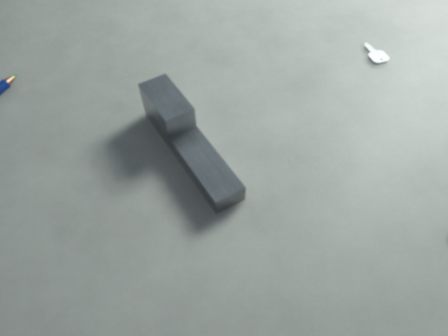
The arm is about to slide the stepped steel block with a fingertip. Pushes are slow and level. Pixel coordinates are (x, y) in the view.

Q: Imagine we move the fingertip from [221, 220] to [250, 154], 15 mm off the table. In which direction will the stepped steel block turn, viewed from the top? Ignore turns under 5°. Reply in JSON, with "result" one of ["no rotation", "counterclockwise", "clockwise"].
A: {"result": "counterclockwise"}
